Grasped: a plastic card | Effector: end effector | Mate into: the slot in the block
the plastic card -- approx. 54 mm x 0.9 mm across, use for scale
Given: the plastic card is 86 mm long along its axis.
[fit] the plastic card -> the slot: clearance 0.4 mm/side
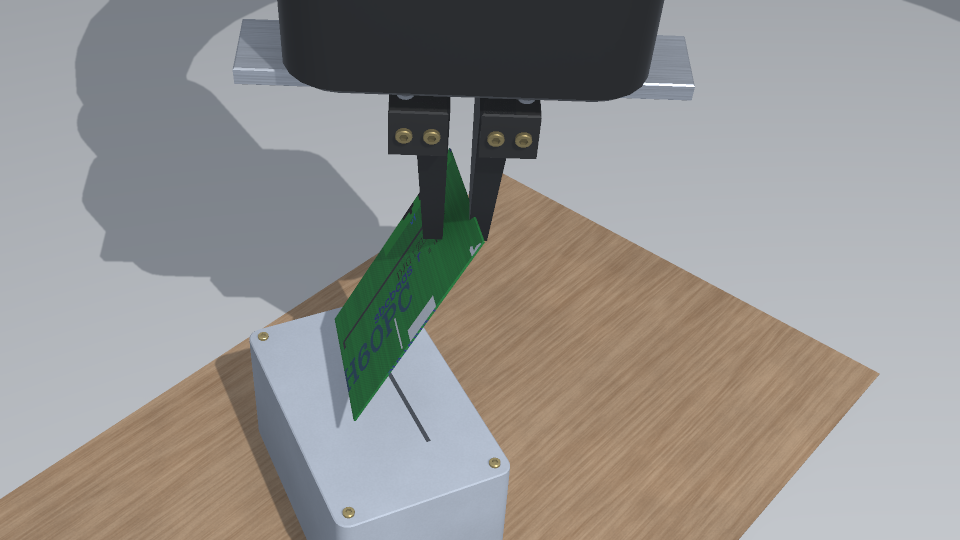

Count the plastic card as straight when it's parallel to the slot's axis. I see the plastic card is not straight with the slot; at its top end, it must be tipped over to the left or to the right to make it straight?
It must be tipped to the left.
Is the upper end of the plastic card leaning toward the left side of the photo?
No
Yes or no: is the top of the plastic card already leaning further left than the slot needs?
no
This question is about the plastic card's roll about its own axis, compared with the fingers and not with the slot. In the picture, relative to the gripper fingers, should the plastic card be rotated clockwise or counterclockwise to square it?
It should be rotated clockwise.
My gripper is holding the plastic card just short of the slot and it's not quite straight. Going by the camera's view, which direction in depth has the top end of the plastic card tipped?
Away from the camera
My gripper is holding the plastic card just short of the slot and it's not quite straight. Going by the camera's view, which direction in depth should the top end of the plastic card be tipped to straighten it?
Toward the camera
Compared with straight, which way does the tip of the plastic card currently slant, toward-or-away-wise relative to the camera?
Toward the camera
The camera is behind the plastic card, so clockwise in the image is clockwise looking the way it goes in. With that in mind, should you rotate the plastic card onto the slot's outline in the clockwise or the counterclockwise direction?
Rotate it in the counterclockwise direction.
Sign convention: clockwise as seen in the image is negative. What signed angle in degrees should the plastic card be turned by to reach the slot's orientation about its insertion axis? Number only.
13
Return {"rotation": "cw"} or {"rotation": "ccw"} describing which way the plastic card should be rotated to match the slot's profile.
{"rotation": "ccw"}
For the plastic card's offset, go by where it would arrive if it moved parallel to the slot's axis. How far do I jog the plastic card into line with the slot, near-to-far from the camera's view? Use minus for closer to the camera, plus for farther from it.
+3.3 mm
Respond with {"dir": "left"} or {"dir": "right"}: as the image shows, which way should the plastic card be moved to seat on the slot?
{"dir": "right"}
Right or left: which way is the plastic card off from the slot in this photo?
It's off to the left.
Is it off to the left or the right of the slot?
left
